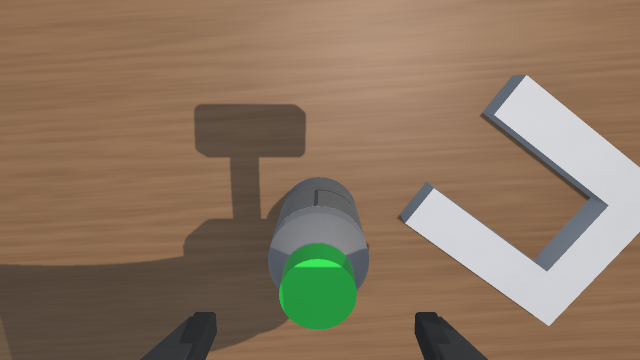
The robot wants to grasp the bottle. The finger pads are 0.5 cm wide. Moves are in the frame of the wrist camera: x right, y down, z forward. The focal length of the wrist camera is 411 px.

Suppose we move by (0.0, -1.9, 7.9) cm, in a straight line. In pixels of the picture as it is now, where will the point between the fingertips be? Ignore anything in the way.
(317, 232)

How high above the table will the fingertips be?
3.2 cm

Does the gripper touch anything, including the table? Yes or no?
Yes

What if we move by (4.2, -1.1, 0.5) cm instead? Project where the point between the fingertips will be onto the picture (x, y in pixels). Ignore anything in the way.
(443, 285)

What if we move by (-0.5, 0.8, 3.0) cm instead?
(303, 315)

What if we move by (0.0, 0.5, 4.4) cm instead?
(316, 298)

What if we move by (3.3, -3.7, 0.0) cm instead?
(420, 207)
